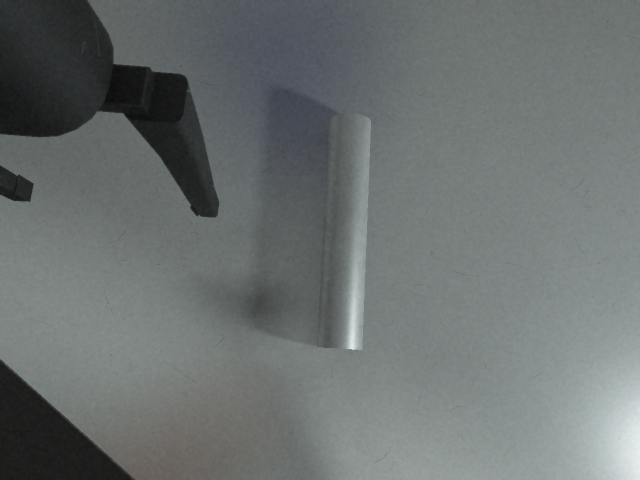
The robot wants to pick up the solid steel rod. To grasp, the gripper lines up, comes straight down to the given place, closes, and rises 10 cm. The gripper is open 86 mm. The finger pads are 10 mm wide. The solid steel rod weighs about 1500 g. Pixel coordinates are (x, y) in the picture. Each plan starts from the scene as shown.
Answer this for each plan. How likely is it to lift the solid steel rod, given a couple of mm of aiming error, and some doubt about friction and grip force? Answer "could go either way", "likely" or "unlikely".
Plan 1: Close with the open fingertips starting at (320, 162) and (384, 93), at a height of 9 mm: unlikely
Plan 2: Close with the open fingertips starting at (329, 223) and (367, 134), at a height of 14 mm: unlikely
